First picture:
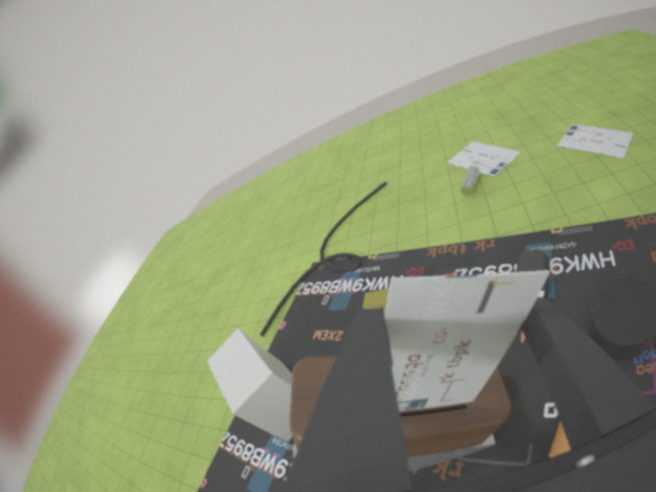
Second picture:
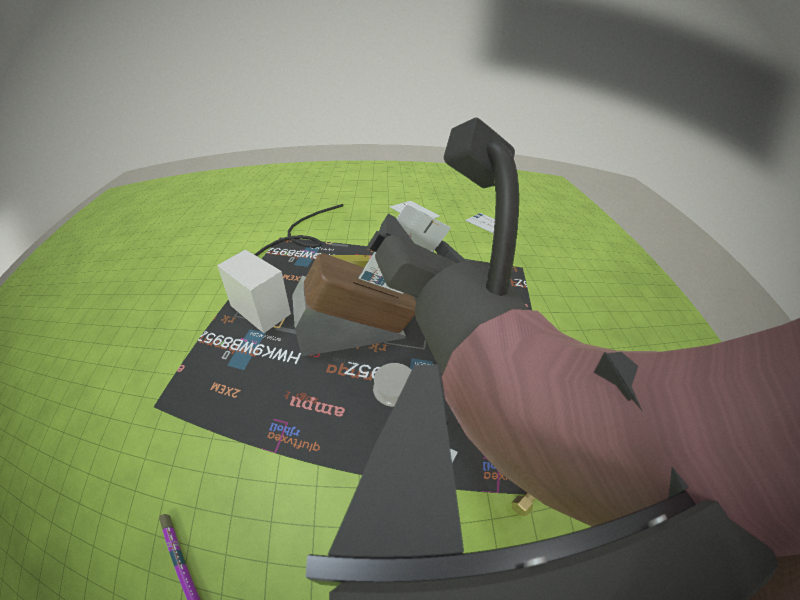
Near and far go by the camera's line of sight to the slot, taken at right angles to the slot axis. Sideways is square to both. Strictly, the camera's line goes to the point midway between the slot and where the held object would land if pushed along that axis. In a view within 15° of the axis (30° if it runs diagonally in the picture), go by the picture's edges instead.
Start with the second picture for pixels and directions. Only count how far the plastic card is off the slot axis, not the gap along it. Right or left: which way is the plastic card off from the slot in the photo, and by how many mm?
Right, 1 mm
